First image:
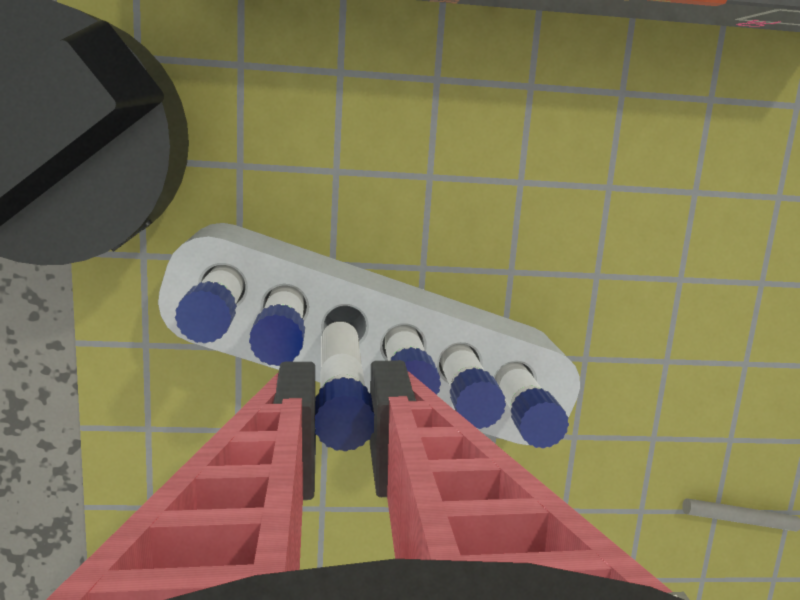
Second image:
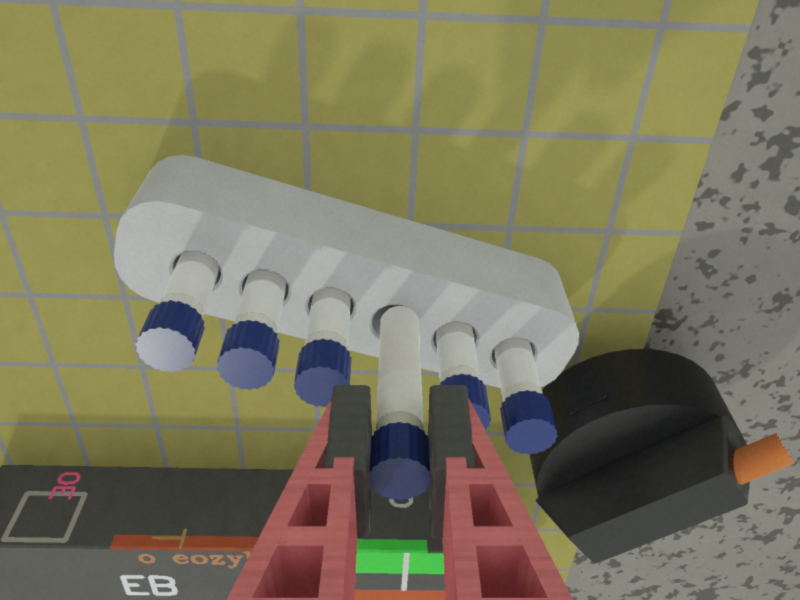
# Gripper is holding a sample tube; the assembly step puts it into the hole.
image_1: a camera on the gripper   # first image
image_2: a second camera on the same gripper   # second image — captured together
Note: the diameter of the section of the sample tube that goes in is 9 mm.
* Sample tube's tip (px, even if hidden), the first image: (339, 337)
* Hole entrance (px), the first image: (345, 326)
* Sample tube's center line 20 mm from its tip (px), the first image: (341, 368)
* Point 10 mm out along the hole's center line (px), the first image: (345, 339)
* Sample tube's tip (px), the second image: (399, 320)
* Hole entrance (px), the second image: (394, 324)
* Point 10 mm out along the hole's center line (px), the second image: (394, 352)
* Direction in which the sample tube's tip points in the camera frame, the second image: [0.00, -0.58, 0.82]
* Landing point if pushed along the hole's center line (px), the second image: (399, 316)
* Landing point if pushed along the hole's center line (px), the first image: (339, 336)
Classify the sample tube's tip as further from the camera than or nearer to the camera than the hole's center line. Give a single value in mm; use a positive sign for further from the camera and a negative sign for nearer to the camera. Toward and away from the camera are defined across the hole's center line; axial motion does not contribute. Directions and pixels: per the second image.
-2.4
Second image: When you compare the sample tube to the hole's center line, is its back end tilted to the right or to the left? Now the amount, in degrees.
1 degree left
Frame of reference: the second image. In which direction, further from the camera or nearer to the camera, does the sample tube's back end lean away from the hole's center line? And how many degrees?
2 degrees nearer
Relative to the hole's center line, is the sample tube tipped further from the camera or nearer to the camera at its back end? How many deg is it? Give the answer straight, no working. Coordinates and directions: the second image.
2 degrees nearer
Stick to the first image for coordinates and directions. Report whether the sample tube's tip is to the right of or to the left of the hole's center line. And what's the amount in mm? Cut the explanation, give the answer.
1.4 mm left
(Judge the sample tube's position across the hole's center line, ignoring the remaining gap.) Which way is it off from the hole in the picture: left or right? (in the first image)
Left
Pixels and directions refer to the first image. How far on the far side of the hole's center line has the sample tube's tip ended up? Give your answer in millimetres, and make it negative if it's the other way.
2.3
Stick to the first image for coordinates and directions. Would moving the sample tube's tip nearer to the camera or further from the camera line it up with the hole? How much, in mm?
2.3 mm nearer
